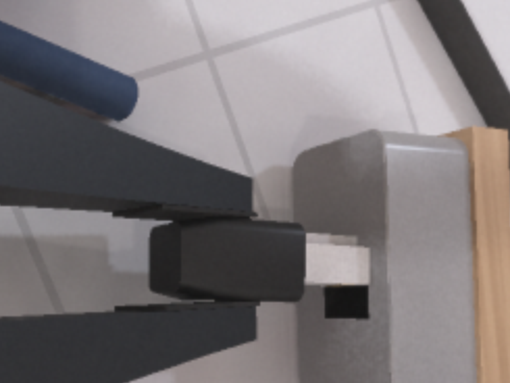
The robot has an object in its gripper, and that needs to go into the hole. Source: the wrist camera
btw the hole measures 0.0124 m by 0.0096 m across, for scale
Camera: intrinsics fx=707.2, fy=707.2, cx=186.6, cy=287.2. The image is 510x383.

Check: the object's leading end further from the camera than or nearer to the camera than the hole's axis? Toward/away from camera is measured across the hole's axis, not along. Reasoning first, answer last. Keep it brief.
Leading end at (349, 267), hole at (345, 299)
Gap along the axis ≈ 0.5 mm
Pushed straight in, it lands at (350, 267)
Its miss has a component of 6.4 px nearer to the camera
Scale that way ≈ 3.6 px/mm
Offset = 6.4 / 3.6 = 1.8 mm
=> nearer
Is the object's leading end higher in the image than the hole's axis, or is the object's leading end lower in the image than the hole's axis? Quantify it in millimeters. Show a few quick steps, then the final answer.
Leading end at (349, 267), hole at (345, 299)
Gap along the axis ≈ 0.5 mm
Pushed straight in, it lands at (350, 267)
Its miss has a component of 31.3 px toward the top of the picture
Scale that way ≈ 5.36 px/mm
Offset = 31.3 / 5.36 = 5.8 mm
=> 5.8 mm higher
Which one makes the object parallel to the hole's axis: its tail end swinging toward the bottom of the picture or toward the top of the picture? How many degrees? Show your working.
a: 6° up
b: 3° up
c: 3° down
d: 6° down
Leading end at (349, 267)
30 mm back along its center line: (206, 260)
If it were straight, that would be at (208, 269)
The difference has a component of 9.4 px toward the top of the picture
At about 6.04 px/mm, that's 9.4 / 6.04 = 1.6 mm
Its tail end leans asin(1.6 / 30) = 3° that way, so its leading end points toward the bottom of the picture
=> c
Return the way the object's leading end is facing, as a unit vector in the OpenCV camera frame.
[0.89, 0.03, 0.45]
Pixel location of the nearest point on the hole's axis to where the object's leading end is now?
(343, 299)
